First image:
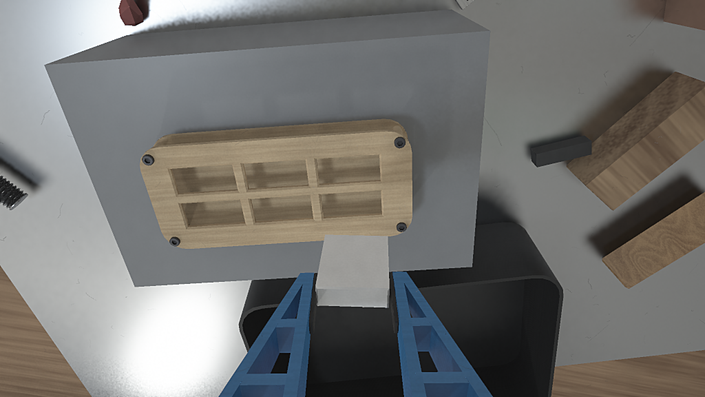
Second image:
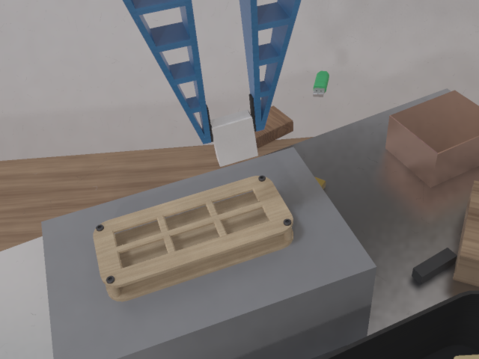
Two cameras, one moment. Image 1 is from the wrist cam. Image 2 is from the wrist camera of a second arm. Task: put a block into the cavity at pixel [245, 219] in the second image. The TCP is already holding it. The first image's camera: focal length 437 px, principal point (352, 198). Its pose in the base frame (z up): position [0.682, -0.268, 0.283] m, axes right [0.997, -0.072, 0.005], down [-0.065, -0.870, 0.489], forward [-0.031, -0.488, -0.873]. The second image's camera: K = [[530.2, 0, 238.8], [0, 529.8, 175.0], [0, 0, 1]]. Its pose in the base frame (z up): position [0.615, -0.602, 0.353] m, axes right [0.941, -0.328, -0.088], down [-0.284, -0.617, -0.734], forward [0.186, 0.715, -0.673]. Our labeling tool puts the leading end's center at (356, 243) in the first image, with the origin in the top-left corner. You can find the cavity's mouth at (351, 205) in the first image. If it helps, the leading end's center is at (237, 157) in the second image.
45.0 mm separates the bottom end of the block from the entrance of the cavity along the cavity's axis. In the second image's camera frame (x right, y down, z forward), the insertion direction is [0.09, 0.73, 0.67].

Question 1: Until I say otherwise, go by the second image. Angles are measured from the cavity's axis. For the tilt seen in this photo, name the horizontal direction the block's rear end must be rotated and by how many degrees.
Right, 3°
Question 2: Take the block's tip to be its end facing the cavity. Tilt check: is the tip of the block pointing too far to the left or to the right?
right
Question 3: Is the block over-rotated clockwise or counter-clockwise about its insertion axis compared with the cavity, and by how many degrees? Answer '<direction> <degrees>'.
clockwise 4
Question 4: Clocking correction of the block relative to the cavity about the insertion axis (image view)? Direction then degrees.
CCW 4 deg
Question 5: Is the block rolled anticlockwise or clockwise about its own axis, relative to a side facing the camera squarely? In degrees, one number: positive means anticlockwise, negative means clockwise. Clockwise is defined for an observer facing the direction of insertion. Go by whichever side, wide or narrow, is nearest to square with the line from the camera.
8
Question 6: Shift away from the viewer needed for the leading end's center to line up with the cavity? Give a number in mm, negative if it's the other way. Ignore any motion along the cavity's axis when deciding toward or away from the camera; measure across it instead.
-9.5
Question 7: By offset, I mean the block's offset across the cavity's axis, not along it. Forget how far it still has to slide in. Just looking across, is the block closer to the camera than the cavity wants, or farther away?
farther away
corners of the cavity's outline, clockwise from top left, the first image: (320, 195), (381, 191), (382, 215), (323, 219)
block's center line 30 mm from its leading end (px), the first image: (352, 297)
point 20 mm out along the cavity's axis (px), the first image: (351, 228)
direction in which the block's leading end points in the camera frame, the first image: [0.05, -0.50, 0.87]
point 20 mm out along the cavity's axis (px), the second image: (242, 197)
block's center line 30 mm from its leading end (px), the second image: (230, 118)
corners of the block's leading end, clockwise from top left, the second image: (218, 159), (253, 148), (257, 156), (221, 166)
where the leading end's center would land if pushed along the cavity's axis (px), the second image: (243, 209)
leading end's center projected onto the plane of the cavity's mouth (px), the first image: (355, 188)
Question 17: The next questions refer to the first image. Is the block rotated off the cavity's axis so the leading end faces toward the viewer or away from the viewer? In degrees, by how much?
toward, 1 degree
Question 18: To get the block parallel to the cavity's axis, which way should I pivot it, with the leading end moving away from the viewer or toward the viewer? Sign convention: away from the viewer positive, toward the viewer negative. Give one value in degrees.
1
